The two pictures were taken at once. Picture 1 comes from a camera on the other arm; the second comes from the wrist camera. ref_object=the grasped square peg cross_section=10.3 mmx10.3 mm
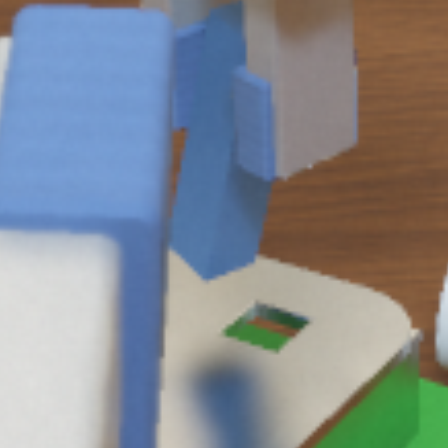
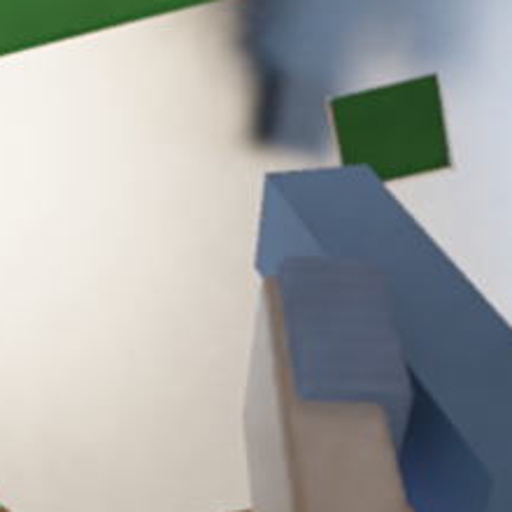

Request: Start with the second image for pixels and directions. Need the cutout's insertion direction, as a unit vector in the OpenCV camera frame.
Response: [0.04, -0.59, 0.81]
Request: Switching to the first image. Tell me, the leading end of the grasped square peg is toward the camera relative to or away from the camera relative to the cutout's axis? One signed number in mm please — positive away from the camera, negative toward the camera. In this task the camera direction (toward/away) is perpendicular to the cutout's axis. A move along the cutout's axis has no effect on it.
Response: 4.9
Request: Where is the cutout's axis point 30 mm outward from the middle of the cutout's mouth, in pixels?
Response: (260, 160)
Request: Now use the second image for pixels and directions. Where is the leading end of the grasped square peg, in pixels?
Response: (309, 216)
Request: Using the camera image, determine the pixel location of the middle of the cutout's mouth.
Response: (391, 135)
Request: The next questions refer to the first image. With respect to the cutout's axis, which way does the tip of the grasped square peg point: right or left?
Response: left
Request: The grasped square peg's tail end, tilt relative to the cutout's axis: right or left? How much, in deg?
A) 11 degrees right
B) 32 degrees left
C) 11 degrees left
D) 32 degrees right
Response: A
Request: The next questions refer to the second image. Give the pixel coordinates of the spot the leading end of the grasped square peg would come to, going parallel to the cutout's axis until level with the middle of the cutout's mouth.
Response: (298, 162)
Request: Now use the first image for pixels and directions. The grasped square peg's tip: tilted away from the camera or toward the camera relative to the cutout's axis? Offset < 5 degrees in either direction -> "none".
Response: away
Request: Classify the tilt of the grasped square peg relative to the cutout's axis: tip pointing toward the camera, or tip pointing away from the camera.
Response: away
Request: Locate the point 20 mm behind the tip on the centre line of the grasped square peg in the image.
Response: (230, 156)
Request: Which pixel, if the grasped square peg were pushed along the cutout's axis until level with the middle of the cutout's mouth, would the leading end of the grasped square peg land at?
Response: (213, 311)
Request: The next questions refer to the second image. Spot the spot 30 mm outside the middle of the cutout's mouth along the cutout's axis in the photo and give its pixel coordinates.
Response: (445, 299)
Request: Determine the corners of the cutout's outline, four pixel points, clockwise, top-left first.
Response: (329, 101), (438, 75), (452, 168), (347, 192)
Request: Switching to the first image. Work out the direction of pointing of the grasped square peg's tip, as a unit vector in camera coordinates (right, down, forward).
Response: [-0.15, 0.78, 0.61]
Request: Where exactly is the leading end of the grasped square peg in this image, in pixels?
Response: (210, 253)
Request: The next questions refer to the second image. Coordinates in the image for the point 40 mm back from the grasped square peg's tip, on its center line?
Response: (507, 475)
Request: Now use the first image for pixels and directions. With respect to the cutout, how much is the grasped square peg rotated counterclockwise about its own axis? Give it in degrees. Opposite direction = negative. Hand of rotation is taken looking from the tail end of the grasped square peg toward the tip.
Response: -18
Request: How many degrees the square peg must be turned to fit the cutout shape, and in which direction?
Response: 18° counterclockwise
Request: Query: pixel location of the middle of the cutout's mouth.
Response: (265, 326)
